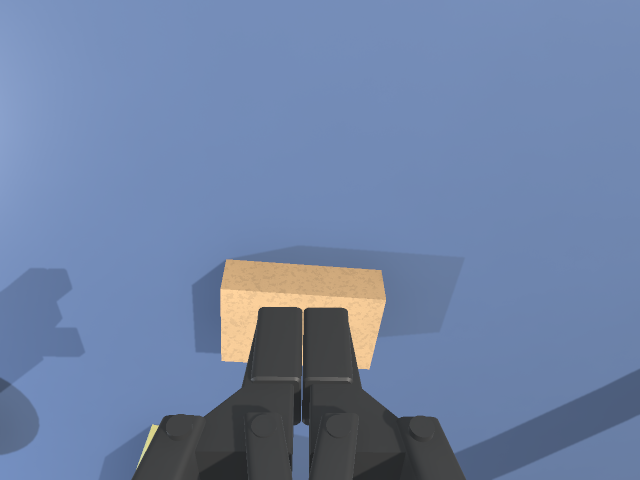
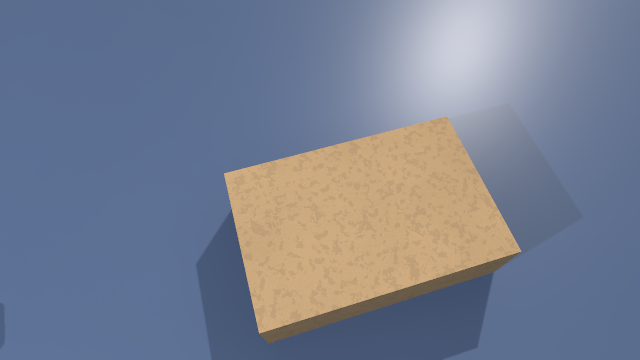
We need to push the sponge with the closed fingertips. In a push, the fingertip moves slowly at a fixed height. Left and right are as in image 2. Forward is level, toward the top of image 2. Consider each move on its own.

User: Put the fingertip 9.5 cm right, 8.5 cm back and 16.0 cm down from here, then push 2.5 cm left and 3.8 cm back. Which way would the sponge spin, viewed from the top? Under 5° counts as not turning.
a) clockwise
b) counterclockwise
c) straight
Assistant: a

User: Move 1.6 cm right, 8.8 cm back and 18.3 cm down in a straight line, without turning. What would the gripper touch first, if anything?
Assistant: The table

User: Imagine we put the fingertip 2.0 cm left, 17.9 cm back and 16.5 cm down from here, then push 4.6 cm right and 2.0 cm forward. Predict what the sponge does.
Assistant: It slides along with almost no turn.

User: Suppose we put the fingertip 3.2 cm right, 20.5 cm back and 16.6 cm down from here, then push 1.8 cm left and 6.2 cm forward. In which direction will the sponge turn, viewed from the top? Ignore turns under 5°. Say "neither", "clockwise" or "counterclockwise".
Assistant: clockwise

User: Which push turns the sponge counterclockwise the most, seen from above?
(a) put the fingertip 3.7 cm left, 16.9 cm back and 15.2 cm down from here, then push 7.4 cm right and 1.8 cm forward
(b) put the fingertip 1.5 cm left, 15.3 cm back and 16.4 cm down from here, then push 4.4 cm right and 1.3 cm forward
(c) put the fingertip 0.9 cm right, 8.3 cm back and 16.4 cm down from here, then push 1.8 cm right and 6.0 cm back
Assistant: (c)

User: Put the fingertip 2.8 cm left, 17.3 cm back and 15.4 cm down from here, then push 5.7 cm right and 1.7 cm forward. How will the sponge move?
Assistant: It slides along with almost no turn.

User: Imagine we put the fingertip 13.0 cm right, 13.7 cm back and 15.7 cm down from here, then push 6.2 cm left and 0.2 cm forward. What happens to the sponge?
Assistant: It slides, and turns counterclockwise by about 10° (seen from above).

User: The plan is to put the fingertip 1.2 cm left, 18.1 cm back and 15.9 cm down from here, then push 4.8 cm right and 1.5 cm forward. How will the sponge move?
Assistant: It slides, and turns counterclockwise by about 10° (seen from above).

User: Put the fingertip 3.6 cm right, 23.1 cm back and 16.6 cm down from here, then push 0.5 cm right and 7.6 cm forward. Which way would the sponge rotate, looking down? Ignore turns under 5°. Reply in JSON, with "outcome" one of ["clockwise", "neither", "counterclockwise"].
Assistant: {"outcome": "clockwise"}

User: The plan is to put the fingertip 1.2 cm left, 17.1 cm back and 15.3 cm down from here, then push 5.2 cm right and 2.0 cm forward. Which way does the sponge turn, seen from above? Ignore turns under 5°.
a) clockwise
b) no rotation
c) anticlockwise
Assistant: b

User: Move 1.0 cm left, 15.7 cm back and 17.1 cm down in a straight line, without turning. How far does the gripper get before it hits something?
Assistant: About 20.0 cm

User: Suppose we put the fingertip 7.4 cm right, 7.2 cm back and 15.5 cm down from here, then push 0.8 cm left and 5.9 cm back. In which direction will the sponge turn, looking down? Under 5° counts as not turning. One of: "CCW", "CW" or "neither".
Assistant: CW
